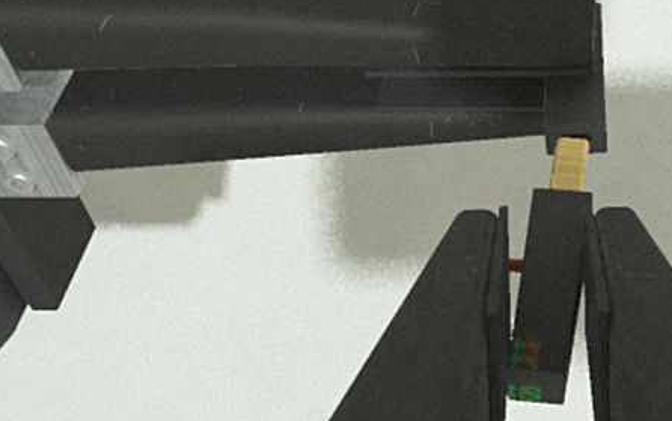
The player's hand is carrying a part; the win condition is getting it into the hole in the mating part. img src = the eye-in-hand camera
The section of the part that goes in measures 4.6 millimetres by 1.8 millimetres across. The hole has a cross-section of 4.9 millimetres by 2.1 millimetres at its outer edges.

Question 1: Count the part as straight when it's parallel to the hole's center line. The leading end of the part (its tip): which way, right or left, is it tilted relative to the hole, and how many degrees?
Right, 6°

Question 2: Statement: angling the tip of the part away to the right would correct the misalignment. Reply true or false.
false

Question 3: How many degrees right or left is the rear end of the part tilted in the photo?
6° left.

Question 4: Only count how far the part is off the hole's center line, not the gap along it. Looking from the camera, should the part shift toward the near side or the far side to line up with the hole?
Far side

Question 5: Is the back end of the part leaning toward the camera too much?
Yes

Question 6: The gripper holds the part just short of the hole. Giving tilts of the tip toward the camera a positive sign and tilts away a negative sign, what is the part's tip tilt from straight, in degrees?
-2°
